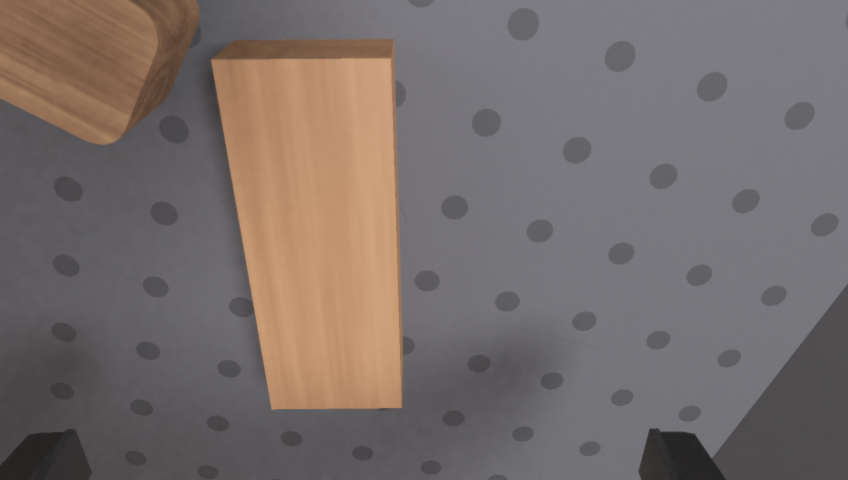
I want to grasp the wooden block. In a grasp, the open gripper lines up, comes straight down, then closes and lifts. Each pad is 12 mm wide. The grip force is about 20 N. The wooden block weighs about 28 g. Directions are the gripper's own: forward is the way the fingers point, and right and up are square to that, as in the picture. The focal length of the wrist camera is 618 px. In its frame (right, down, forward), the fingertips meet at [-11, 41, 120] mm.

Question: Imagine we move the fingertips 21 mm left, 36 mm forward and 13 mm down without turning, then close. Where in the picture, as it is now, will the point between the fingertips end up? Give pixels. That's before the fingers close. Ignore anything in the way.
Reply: [295, 374]

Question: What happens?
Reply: It's held firmly, and lifts cleanly.
